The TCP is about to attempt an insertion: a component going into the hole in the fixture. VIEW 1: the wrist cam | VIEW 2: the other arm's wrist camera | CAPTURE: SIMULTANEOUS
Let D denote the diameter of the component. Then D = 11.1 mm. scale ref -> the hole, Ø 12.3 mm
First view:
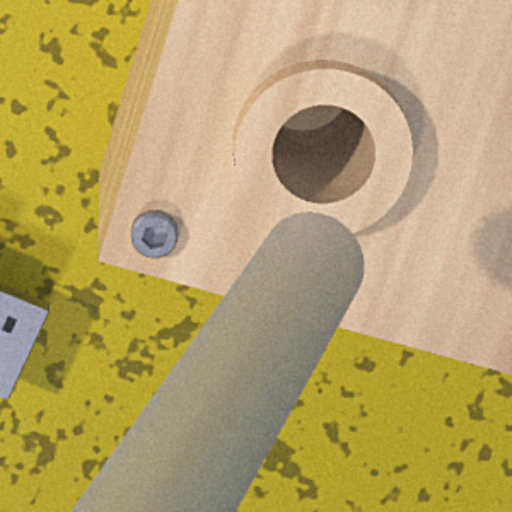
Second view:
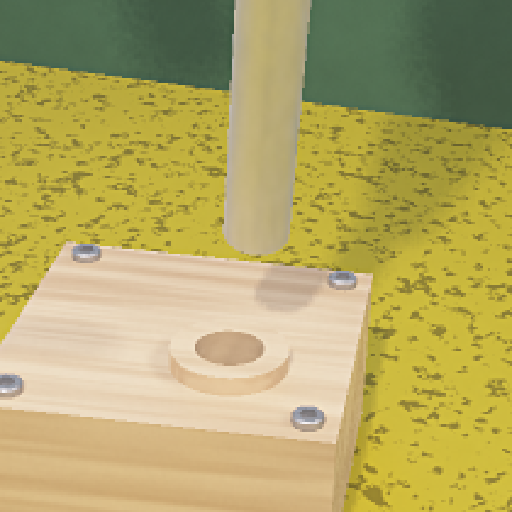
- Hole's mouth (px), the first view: (323, 154)
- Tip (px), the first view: (313, 261)
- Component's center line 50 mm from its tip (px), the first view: (183, 468)
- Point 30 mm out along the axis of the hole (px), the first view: (352, 252)
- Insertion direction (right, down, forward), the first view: [0.00, -0.20, 0.98]
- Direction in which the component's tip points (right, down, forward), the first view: [0.31, -0.16, 0.94]
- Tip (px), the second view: (256, 232)
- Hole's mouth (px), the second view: (229, 347)
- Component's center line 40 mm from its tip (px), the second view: (270, 41)
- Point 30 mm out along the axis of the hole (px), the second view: (235, 193)
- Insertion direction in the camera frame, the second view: [-0.09, 0.90, 0.43]
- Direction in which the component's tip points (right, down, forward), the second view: [-0.13, 0.72, 0.69]
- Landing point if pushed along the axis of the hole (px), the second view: (251, 356)
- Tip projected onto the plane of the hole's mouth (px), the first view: (293, 181)

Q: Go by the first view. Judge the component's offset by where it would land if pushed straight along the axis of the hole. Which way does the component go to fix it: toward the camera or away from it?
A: Toward the camera, 2.4 mm.

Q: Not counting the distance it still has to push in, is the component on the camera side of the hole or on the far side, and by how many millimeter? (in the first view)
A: On the far side, 2.4 mm.

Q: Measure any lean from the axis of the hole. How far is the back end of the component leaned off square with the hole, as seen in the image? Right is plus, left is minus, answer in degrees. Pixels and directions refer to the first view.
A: -17°

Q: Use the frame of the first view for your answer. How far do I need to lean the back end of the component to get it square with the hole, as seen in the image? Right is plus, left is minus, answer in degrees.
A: 17°

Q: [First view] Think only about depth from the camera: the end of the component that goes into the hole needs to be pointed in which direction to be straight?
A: Toward the camera

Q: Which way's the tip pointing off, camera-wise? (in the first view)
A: Away from the camera.
